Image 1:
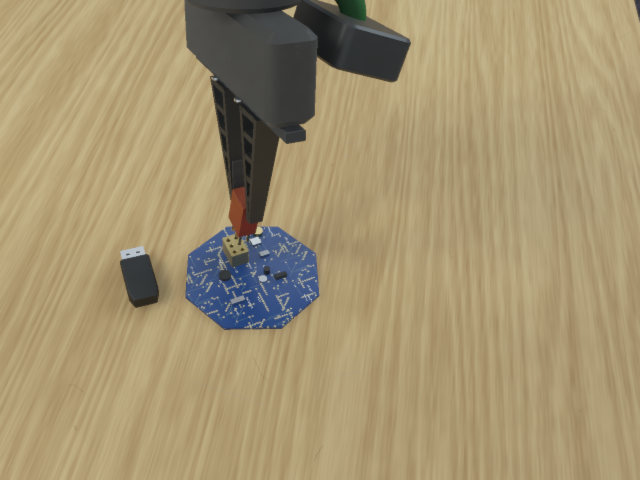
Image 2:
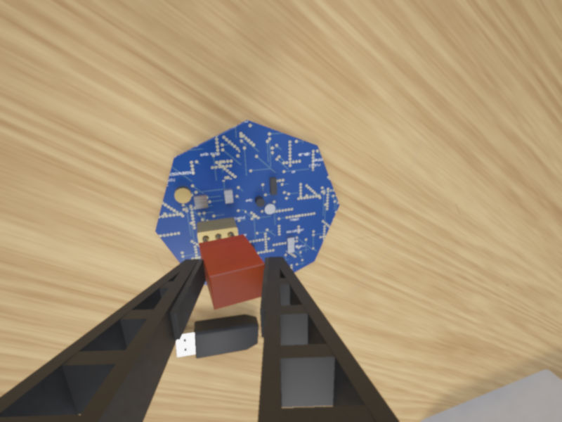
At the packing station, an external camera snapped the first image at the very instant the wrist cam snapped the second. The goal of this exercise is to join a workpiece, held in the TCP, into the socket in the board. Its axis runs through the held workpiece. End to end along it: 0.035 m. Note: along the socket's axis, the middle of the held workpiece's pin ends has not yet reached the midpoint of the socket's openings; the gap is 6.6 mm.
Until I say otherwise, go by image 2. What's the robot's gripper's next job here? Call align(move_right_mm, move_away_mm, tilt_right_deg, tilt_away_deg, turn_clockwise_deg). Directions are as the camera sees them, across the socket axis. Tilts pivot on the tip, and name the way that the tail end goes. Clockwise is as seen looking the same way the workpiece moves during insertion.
align(0.1, 3.4, -6, 5, 0)

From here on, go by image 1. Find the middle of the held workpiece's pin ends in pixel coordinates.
(240, 235)

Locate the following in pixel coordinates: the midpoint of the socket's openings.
(235, 244)

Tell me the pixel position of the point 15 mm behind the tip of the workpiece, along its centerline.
(243, 219)

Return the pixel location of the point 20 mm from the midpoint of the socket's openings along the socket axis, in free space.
(234, 222)

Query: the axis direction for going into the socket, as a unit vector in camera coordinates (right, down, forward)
[-0.05, 0.68, 0.73]

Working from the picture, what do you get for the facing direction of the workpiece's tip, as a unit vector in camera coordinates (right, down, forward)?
[-0.18, 0.64, 0.75]

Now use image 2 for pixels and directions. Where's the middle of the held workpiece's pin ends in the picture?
(218, 242)

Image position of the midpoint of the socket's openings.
(219, 241)

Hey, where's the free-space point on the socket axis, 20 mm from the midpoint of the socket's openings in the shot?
(224, 268)

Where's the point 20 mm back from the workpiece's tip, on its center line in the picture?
(229, 264)

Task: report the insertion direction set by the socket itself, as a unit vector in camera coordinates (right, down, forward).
[-0.28, -0.40, 0.87]

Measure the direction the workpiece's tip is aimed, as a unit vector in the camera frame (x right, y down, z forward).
[-0.37, -0.29, 0.88]

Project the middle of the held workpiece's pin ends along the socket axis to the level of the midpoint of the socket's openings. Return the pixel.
(217, 234)

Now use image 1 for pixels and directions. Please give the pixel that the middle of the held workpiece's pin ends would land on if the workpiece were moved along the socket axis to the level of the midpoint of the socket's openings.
(240, 242)
